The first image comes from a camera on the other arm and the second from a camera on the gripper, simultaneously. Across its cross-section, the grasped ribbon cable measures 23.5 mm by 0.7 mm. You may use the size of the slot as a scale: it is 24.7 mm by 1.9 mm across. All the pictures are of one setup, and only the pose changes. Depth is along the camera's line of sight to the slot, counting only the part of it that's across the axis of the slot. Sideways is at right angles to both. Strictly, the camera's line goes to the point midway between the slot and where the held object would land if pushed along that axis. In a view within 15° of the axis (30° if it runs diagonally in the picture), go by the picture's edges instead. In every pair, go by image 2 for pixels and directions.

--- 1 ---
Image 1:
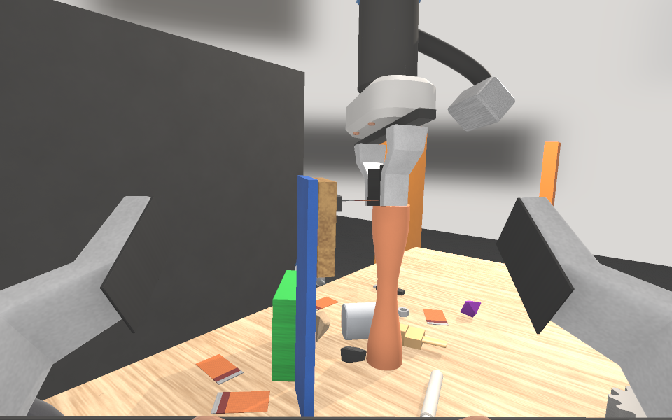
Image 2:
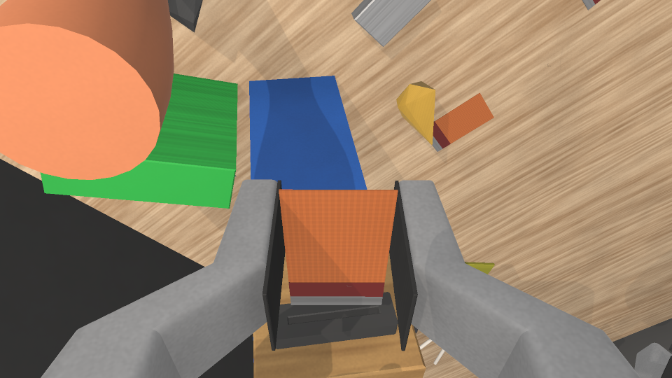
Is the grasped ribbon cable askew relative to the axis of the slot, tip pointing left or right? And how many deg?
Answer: 0°
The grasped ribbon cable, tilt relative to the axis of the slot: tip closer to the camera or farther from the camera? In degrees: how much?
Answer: 0°
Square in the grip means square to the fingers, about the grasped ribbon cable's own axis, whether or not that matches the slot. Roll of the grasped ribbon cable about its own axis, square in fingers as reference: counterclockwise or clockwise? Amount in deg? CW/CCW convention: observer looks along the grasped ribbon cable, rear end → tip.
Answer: 0°
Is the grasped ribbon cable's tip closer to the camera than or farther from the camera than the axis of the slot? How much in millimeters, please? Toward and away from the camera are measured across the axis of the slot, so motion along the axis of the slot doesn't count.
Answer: 0 mm
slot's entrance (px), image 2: [334, 314]
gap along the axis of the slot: 6 mm

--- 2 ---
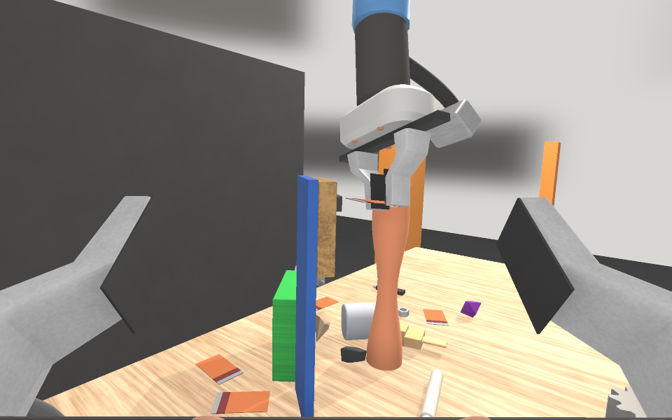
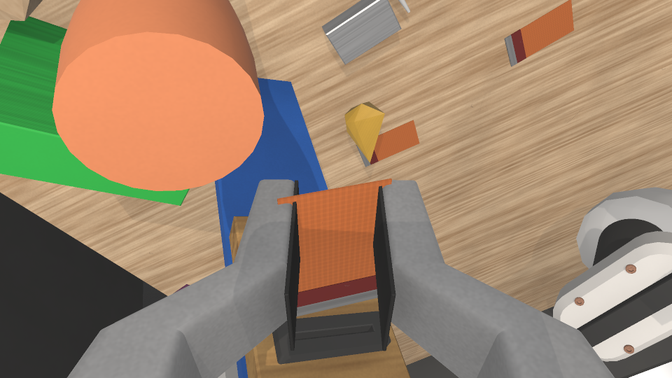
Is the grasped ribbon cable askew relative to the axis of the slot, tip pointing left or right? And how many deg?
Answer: right, 16°
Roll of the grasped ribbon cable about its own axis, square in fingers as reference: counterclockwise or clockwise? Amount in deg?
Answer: counterclockwise, 15°
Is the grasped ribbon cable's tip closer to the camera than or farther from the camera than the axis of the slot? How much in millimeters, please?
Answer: closer, 3 mm
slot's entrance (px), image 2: [334, 331]
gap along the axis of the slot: 15 mm

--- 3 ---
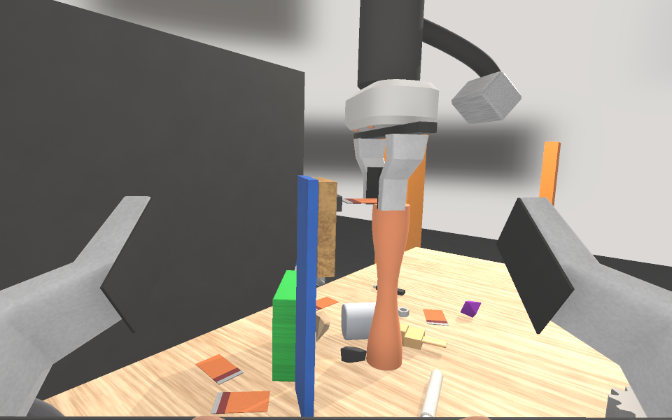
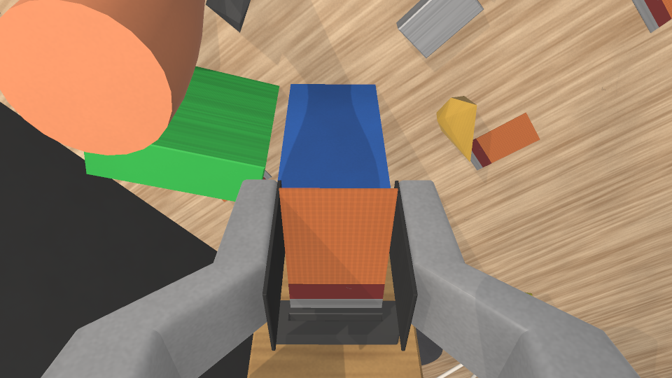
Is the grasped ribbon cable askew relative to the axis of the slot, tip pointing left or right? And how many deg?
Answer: 0°
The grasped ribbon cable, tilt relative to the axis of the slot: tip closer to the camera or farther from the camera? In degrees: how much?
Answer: 0°
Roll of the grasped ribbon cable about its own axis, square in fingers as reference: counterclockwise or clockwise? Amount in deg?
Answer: 0°
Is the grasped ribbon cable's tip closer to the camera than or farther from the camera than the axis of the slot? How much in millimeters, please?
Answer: 0 mm
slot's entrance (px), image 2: [335, 316]
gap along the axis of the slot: 5 mm

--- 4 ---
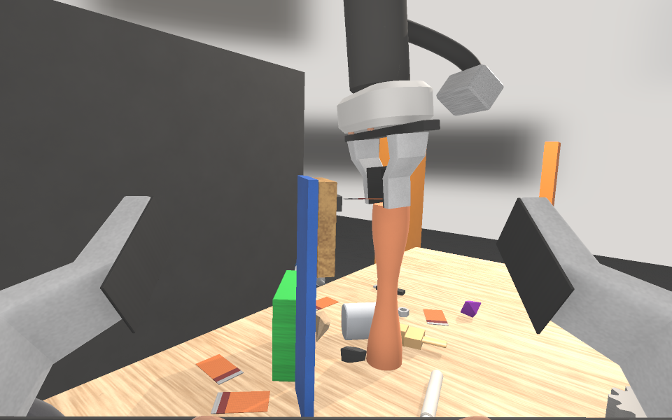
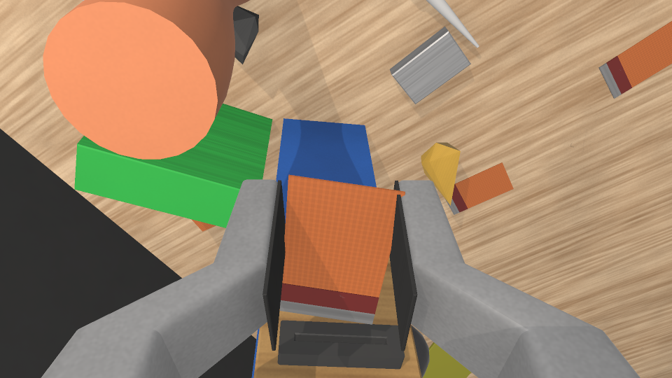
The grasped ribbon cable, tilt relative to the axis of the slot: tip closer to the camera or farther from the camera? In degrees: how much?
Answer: closer, 1°
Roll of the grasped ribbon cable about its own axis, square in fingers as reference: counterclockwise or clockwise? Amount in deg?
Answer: clockwise, 6°
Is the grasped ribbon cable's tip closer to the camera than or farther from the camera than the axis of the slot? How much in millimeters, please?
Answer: closer, 2 mm
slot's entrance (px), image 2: [341, 338]
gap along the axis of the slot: 10 mm

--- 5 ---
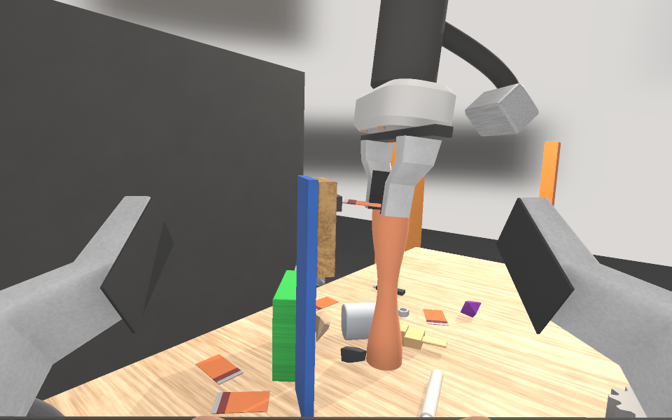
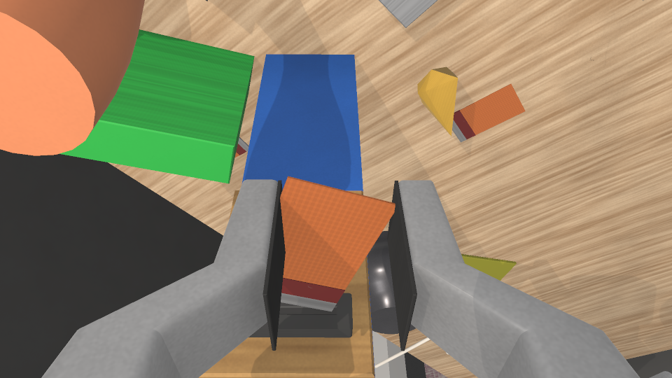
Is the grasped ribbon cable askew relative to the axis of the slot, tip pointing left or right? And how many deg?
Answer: left, 20°
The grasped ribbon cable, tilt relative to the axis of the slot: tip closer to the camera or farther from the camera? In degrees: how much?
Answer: closer, 1°
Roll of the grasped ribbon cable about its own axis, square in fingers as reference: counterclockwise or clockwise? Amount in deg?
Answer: counterclockwise, 1°
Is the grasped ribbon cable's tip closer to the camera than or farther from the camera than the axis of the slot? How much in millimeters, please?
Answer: 0 mm
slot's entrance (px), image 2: [289, 310]
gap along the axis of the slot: 5 mm

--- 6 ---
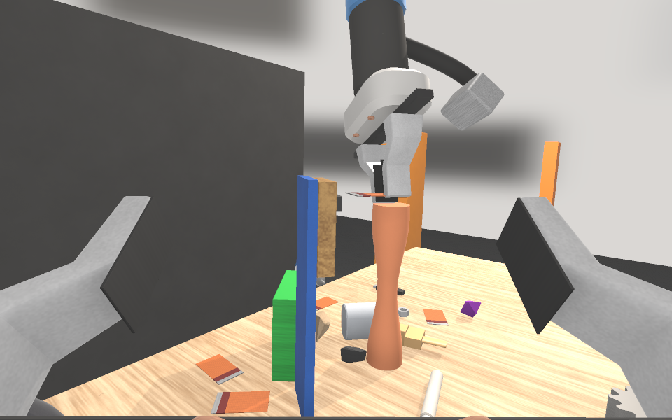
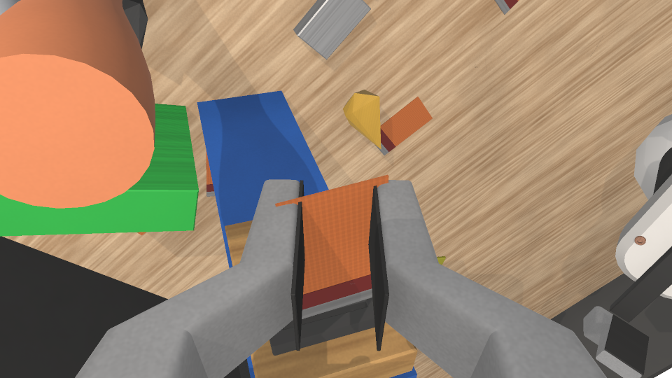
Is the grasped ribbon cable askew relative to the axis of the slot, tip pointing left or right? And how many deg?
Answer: right, 4°
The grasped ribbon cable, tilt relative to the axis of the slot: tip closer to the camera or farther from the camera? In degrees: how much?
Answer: farther, 1°
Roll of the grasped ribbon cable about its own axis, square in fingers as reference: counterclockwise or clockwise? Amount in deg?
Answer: counterclockwise, 18°
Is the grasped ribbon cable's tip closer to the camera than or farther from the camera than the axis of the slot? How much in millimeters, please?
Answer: closer, 4 mm
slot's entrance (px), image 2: [326, 314]
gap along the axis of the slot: 10 mm
